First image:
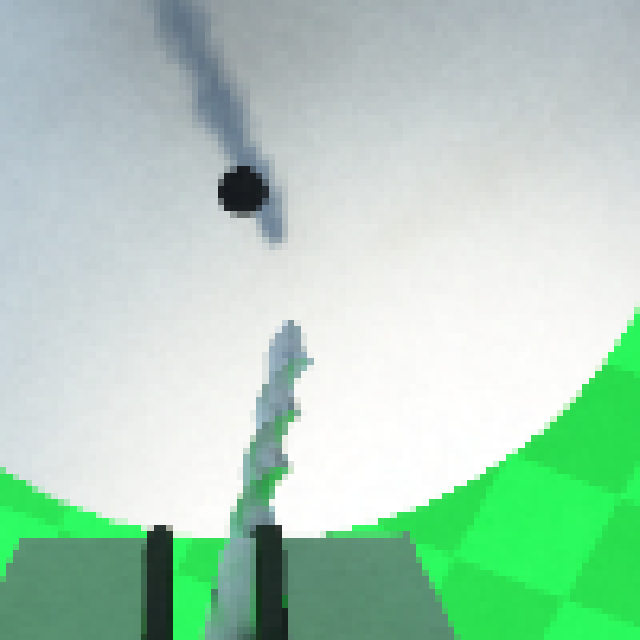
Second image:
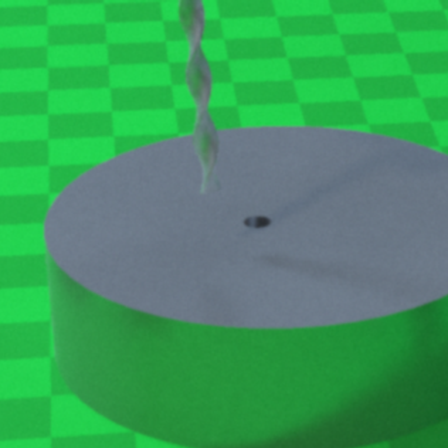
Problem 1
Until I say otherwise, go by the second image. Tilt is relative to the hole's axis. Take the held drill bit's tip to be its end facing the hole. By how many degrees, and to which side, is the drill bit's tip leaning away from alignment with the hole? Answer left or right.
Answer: 3 degrees, right
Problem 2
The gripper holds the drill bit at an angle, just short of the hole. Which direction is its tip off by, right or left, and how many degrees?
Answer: Right, 3 degrees
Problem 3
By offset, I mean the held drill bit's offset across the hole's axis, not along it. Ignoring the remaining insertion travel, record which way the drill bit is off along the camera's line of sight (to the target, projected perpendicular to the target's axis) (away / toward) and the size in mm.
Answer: Toward, 7.1 mm
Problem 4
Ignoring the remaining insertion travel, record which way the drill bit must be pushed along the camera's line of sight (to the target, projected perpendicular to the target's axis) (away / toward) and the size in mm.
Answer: Away, 7.1 mm
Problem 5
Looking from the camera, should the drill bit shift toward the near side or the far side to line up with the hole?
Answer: Far side
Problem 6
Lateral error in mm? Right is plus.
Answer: -6.1 mm
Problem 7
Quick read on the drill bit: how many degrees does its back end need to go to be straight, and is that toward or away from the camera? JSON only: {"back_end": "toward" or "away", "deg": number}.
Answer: {"back_end": "toward", "deg": 6}
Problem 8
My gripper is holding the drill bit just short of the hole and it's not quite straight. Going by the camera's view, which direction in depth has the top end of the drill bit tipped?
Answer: Away from the camera
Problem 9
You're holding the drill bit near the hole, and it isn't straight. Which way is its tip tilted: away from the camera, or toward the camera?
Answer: toward
